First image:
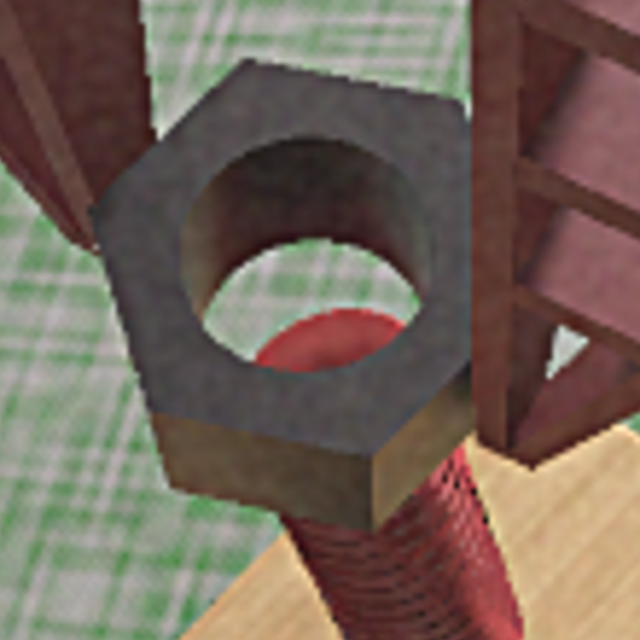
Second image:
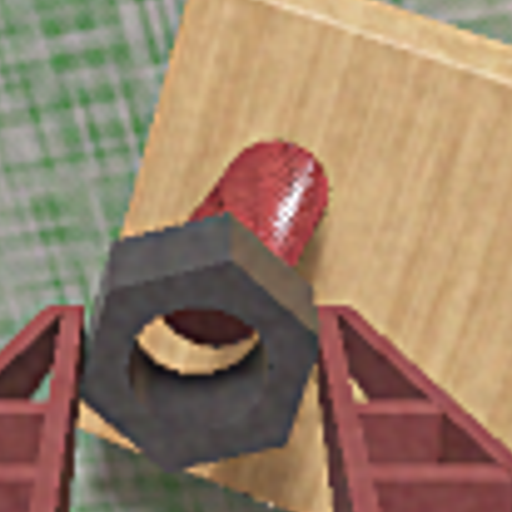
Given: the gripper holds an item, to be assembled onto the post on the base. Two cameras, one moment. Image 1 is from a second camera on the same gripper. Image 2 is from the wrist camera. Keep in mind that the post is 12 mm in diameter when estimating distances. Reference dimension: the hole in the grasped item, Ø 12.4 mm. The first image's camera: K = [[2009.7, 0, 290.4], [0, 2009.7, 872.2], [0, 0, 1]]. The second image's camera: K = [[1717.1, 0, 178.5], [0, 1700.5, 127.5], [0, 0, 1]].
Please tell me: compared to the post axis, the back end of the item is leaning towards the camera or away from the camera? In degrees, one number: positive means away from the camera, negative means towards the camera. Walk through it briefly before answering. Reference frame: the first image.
If it were straight, the item would be seen about 39° from end-on
It's seen about 26° from end-on
Its back end leans 39 - 26 = 13° towards the camera, so its leading end points away from the camera
Answer: -13
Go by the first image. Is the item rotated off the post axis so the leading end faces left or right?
Left
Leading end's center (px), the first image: [314, 348]
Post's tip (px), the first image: [332, 391]
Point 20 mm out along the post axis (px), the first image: [225, 144]
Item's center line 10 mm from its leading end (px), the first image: [306, 254]
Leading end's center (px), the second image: [197, 314]
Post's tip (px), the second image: [207, 295]
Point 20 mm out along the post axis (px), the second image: [145, 390]
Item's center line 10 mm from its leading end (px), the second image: [198, 368]
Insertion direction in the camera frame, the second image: [0.28, -0.31, 0.91]
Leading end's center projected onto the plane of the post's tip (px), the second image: [209, 296]
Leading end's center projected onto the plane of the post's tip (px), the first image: [333, 393]
